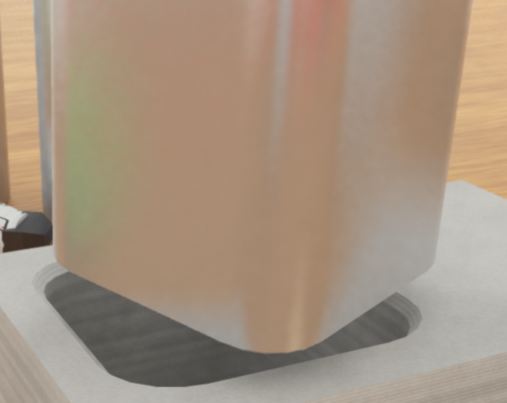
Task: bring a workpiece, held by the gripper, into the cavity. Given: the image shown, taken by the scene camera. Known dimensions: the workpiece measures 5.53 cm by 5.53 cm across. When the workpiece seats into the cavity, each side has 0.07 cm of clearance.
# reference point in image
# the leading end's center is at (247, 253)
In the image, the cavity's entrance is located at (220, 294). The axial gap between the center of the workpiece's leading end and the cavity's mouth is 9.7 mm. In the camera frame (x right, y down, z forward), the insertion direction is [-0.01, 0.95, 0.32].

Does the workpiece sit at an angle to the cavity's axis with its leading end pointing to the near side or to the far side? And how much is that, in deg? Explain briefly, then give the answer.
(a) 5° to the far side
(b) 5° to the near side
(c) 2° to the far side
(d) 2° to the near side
Leading end at (247, 253)
30 mm back along its center line: (258, 95)
If it were straight, that would be at (249, 90)
The difference has a component of 3.6 px to the near side
At about 1.35 px/mm, that's 3.6 / 1.35 = 2.7 mm
Its back end leans asin(2.7 / 30) = 5° that way, so its leading end points to the far side
Final answer: a
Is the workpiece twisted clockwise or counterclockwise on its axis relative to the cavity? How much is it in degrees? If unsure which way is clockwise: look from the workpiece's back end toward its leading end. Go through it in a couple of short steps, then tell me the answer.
Across its leading end, its midline runs from (136, 209) to (374, 305)
Matched to the cavity, that would run from (185, 196) to (323, 325)
So it's rolled about 25° counterclockwise
Final answer: 25° counterclockwise
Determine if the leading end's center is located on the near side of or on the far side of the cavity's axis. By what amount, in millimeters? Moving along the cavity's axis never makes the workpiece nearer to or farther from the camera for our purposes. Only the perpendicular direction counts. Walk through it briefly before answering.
Leading end at (247, 253), cavity at (220, 294)
Gap along the axis ≈ 9.7 mm
Pushed straight in, it lands at (246, 303)
Its miss has a component of 8.3 px to the near side
Scale that way ≈ 2.19 px/mm
Offset = 8.3 / 2.19 = 3.8 mm
Final answer: 3.8 mm to the near side
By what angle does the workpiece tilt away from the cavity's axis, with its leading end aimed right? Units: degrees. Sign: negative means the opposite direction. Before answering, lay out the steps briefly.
Leading end at (247, 253)
30 mm back along its center line: (258, 95)
If it were straight, that would be at (249, 90)
The difference has a component of 8.6 px right
At about 5.88 px/mm, that's 8.6 / 5.88 = 1.5 mm
Its back end leans asin(1.5 / 30) = 3° that way, so its leading end points left
Final answer: -3
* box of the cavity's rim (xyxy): [27, 225, 437, 393]
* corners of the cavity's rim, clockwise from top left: (27, 267), (280, 225), (437, 325), (135, 393)
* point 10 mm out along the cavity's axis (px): (221, 244)
